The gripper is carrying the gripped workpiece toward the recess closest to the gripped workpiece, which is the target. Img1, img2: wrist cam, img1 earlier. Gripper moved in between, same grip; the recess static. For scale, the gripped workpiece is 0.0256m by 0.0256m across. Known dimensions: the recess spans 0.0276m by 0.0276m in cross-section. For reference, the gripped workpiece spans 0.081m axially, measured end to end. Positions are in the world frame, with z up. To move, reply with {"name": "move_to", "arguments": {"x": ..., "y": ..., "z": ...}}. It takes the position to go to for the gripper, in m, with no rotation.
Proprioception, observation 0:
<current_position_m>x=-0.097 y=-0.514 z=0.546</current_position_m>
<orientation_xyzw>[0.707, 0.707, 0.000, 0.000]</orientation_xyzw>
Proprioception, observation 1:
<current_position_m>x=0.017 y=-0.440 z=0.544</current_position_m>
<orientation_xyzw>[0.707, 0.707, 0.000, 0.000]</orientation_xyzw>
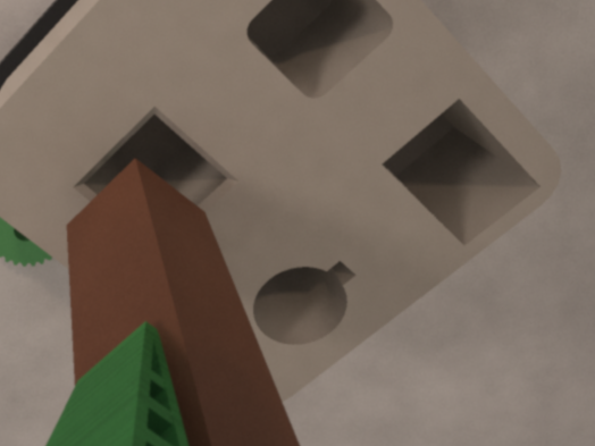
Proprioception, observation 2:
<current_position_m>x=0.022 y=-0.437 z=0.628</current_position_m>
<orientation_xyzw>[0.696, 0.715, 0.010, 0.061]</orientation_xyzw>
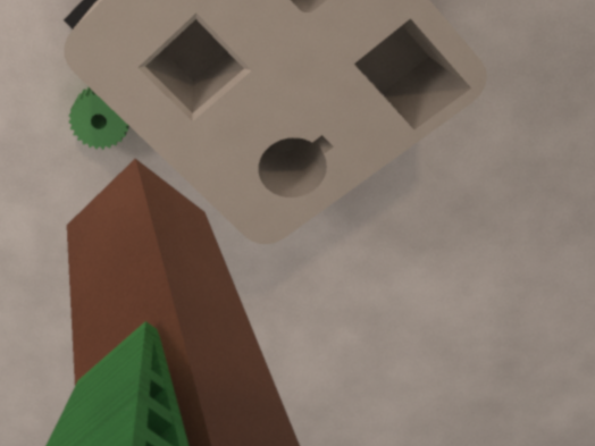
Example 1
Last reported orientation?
[0.696, 0.715, 0.010, 0.061]
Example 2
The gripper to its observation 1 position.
{"name": "move_to", "arguments": {"x": 0.017, "y": -0.440, "z": 0.544}}
